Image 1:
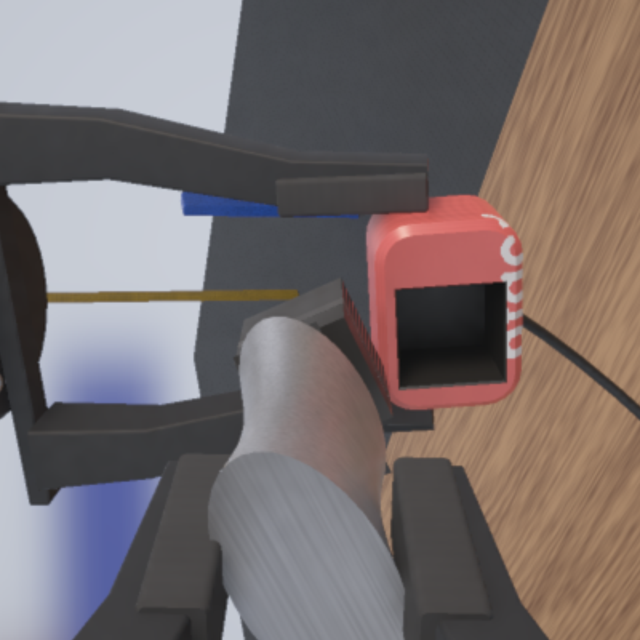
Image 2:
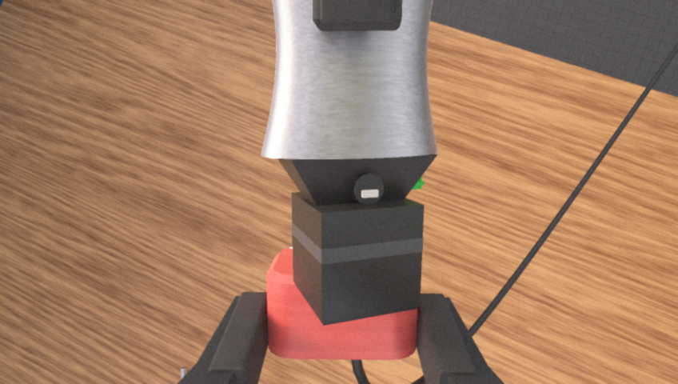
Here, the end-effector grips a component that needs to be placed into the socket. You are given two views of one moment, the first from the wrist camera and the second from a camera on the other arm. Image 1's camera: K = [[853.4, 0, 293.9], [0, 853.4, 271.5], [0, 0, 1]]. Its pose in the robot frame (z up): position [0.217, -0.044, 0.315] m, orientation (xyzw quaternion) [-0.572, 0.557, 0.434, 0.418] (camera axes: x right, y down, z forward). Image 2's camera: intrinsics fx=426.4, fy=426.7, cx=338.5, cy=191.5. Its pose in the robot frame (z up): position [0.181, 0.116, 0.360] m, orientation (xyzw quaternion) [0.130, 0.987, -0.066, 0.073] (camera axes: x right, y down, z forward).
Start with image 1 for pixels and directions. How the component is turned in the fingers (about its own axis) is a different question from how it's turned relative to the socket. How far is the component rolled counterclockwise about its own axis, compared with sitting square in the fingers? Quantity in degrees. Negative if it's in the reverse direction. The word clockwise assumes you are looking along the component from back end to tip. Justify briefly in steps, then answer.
Across its tip, its midline runs from (270, 360) to (360, 322)
Square in the fingers, that would run from (265, 341) to (364, 342)
So it's rolled about 26° counterclockwise
Answer: +26
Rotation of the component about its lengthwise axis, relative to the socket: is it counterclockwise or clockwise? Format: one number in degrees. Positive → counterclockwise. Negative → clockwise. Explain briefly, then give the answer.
Across its tip, its midline runs from (270, 360) to (360, 322)
Matched to the socket, that would run from (265, 344) to (364, 338)
So it's rolled about 21° counterclockwise
Answer: +21
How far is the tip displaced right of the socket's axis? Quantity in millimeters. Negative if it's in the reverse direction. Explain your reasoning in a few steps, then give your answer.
Tip at (314, 341), socket at (451, 336)
Gap along the axis ≈ 0.5 mm
Pushed straight in, it lands at (314, 340)
Its miss has a component of 133.7 px left
Scale that way ≈ 4.81 px/mm
Offset = 133.7 / 4.81 = 27.8 mm
Answer: -27.8
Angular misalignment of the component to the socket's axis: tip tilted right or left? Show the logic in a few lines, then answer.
Tip at (314, 341)
50 mm back along its center line: (313, 471)
If it were straight, that would be at (322, 471)
The difference has a component of 8.8 px left
At about 6.52 px/mm, that's 8.8 / 6.52 = 1.3 mm
Its back end leans asin(1.3 / 50) = 1° that way, so its tip points right
Answer: right
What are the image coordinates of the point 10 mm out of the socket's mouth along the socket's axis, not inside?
(460, 356)
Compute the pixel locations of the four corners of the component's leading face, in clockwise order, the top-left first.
(248, 319), (339, 279), (380, 363), (291, 401)
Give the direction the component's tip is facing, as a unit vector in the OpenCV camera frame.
[0.03, -0.32, 0.95]
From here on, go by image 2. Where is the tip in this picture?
(352, 296)
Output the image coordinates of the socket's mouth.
(354, 259)
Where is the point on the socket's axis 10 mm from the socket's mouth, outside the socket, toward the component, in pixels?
(355, 226)
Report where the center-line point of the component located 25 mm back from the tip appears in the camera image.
(353, 187)
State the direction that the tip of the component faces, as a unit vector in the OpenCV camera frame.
[0.00, 0.98, 0.18]
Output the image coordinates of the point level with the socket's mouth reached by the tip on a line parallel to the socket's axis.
(352, 298)
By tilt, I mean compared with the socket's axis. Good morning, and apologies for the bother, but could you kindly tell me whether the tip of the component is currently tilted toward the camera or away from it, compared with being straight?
Away
